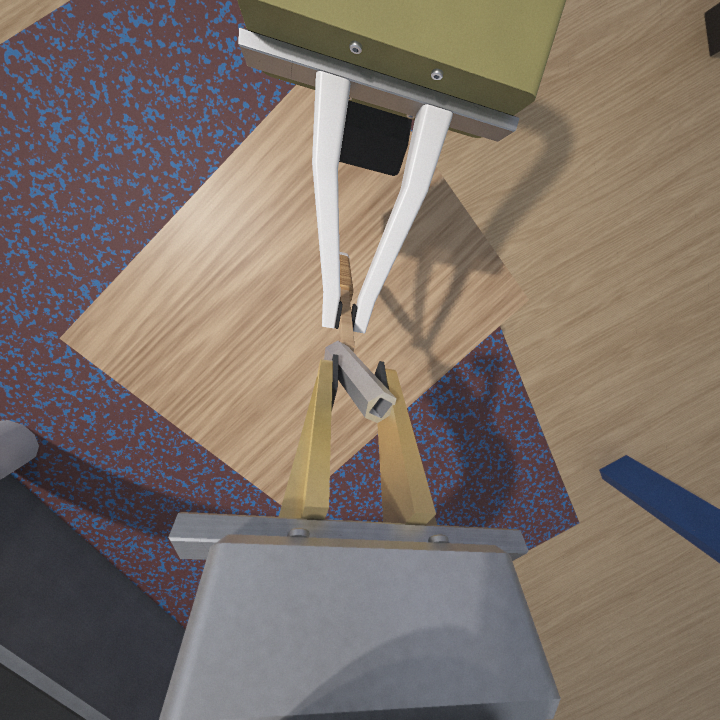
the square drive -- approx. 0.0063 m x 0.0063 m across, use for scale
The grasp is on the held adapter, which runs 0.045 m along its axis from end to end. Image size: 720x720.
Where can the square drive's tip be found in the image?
(347, 350)

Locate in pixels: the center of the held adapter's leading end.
(335, 352)

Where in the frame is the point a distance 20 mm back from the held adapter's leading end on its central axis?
(352, 373)

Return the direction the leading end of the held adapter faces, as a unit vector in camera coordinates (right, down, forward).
[-0.41, -0.44, 0.80]

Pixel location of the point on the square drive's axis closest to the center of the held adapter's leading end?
(347, 355)

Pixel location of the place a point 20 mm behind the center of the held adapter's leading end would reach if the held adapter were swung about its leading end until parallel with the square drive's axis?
(335, 379)

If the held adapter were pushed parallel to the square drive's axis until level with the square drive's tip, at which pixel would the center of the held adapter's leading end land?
(335, 348)

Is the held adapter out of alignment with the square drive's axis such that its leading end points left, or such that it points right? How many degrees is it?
20 degrees left

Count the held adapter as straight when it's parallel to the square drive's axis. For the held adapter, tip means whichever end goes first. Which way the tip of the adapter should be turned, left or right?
It should be turned to the right.

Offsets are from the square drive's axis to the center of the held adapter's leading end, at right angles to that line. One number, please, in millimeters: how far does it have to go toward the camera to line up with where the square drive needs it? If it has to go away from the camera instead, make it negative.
-1.3 mm

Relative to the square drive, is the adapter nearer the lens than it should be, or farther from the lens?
Nearer

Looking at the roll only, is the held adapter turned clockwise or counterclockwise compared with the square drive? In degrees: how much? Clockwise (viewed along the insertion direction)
28 degrees clockwise

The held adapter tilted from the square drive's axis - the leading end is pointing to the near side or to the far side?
far side

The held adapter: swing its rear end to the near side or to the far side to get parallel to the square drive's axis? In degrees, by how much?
4 degrees to the far side
